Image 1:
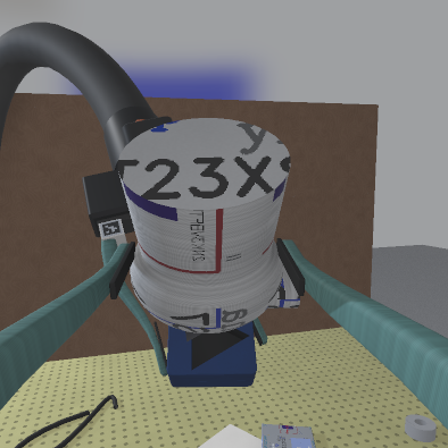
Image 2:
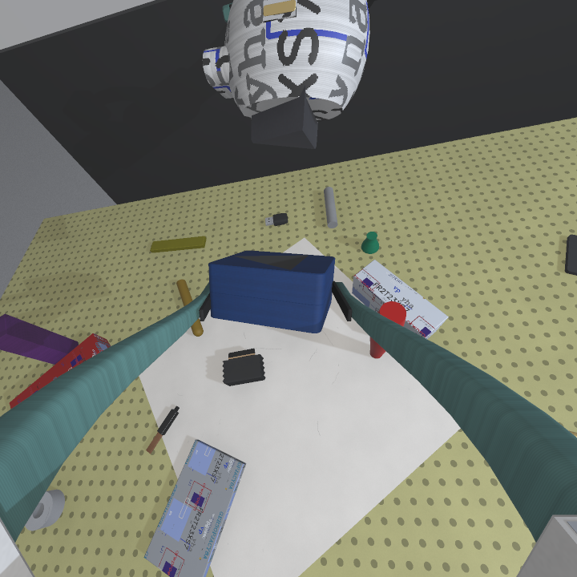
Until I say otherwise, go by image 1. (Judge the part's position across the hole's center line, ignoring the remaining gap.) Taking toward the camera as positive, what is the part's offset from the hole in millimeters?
8 mm
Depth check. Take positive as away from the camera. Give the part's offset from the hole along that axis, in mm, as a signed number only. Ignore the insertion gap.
-8
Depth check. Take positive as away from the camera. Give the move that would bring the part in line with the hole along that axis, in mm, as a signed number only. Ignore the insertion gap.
+8
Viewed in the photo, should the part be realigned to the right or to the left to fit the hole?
Right
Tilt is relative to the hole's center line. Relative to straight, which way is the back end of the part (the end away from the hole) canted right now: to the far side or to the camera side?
Camera side
